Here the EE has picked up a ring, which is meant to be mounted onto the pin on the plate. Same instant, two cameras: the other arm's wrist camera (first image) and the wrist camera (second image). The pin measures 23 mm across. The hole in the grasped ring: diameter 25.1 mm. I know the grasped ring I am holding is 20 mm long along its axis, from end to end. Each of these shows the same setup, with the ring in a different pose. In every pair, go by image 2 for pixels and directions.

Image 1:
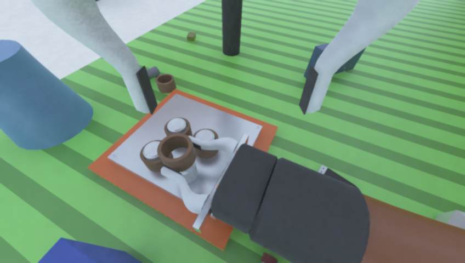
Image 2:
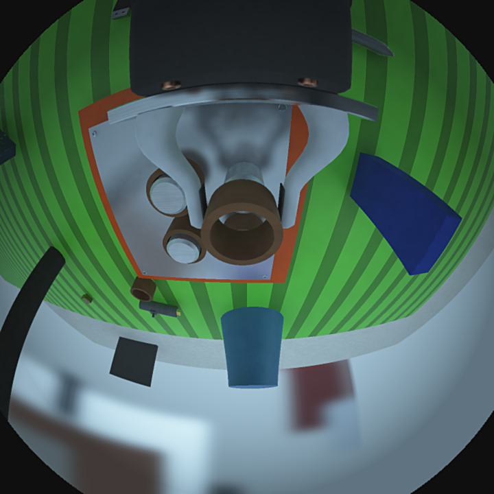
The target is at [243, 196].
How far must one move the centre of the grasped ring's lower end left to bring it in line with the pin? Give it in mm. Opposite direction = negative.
-0.2
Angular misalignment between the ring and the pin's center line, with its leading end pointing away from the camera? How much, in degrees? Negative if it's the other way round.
-2
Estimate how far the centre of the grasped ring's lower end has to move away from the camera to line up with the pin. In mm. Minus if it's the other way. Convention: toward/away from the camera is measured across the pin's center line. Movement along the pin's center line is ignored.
-2.4
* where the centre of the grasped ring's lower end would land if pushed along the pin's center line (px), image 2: [242, 200]

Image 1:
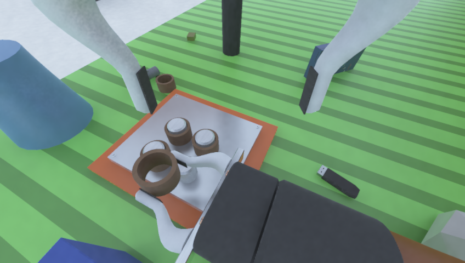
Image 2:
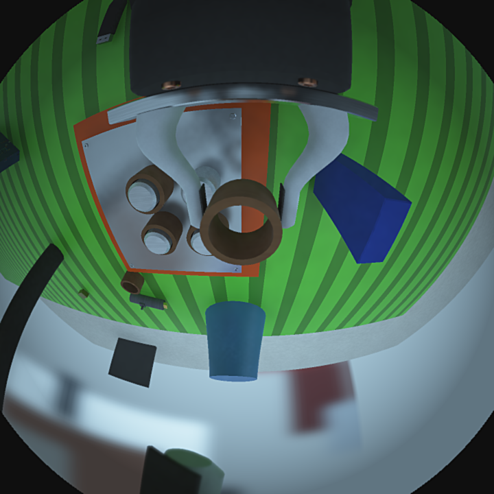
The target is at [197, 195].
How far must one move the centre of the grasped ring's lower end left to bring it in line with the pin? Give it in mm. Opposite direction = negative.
25.8
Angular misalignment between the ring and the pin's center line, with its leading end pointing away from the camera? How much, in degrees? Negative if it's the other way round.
2
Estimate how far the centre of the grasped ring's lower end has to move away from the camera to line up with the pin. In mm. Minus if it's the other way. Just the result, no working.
12.1
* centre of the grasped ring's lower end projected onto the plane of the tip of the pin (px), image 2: [243, 189]

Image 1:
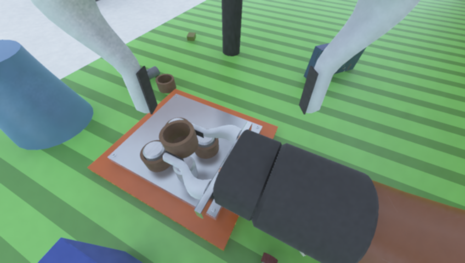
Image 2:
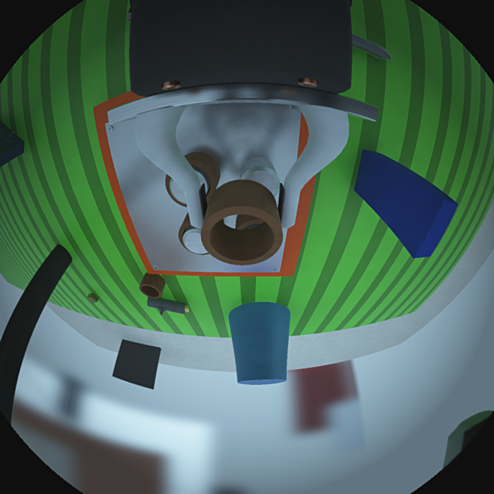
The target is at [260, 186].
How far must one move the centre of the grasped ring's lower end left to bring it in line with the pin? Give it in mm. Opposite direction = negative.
-9.4
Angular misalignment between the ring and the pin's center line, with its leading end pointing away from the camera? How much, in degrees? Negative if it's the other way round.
-6
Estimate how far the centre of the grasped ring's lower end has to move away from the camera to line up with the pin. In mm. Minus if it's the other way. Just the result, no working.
-2.9
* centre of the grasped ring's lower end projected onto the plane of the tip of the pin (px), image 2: [243, 192]
